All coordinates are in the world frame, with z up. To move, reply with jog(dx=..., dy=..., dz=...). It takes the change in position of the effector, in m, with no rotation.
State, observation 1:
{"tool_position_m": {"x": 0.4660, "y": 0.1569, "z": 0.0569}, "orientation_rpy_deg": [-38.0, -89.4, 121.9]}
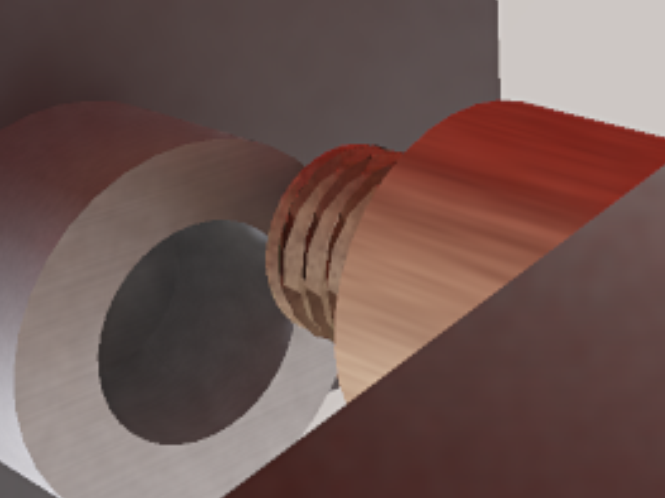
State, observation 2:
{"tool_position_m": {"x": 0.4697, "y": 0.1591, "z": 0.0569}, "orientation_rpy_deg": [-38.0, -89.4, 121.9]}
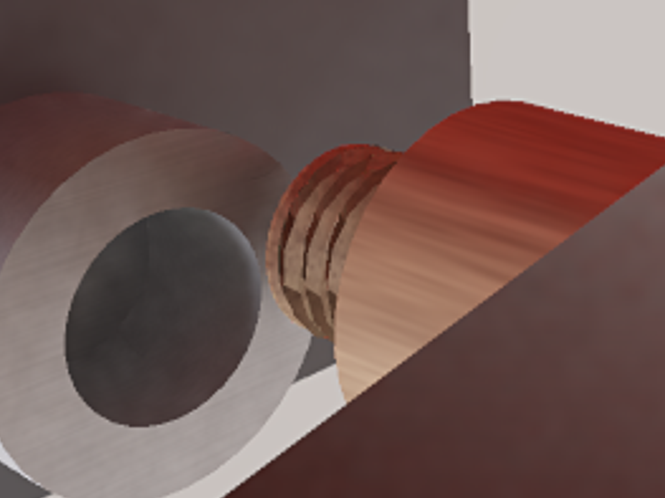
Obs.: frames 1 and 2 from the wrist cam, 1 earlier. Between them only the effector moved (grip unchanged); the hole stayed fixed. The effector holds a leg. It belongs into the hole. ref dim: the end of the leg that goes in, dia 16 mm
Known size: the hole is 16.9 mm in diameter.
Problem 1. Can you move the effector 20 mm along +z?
jog(dx=0.0000, dy=0.0000, dz=0.0200)

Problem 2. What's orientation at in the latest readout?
[-38.0, -89.4, 121.9]

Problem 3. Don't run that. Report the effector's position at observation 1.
{"x": 0.4660, "y": 0.1569, "z": 0.0569}
